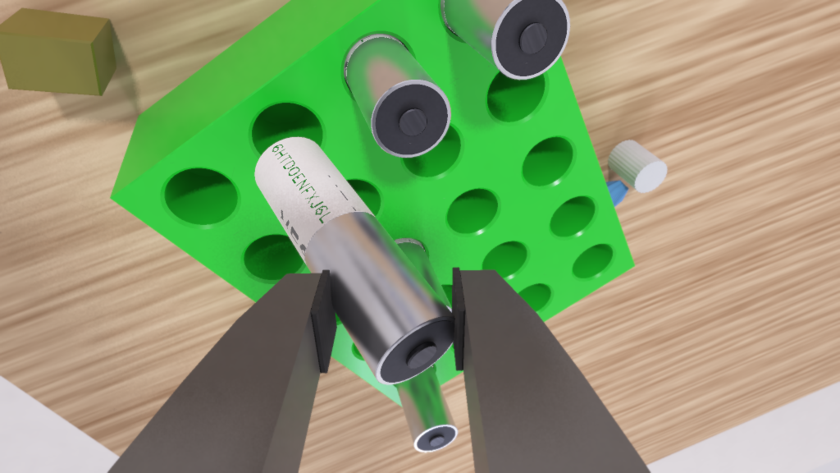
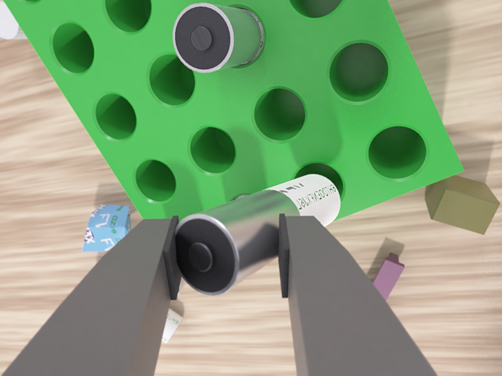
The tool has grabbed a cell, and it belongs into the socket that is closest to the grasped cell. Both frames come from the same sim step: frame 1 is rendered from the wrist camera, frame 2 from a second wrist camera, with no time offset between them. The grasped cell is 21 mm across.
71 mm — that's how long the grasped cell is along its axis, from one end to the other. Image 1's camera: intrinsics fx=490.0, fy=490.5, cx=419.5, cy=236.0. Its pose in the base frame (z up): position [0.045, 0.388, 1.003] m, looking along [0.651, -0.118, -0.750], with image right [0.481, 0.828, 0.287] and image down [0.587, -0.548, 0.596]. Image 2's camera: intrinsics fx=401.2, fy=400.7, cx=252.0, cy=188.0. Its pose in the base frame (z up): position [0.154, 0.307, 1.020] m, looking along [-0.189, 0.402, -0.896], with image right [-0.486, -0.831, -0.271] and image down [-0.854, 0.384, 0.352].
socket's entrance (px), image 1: (288, 137)
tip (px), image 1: (290, 167)
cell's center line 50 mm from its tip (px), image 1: (373, 287)
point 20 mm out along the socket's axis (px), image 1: (294, 168)
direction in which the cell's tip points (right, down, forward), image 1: [-0.54, -0.63, 0.56]
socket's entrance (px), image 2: (317, 187)
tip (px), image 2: (314, 200)
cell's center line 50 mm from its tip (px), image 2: (246, 234)
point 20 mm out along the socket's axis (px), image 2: (310, 206)
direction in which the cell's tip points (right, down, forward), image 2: [0.52, -0.17, 0.84]
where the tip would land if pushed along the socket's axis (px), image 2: (320, 185)
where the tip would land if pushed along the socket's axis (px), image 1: (285, 141)

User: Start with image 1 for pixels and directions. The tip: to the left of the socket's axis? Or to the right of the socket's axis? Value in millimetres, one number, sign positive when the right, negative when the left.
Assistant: -1

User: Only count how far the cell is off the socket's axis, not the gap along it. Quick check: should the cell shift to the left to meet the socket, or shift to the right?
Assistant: It should shift to the right.

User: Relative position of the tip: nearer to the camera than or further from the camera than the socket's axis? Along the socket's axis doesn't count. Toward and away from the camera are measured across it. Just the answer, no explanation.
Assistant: further

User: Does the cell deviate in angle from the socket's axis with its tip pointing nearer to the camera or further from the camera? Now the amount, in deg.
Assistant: nearer, 8.9°

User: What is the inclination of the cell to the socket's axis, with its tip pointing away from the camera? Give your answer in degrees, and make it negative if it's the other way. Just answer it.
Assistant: -8.9

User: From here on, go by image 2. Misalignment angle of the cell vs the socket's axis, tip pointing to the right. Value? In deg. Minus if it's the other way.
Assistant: 17.8

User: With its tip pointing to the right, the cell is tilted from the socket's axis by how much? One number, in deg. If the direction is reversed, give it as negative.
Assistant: 17.8
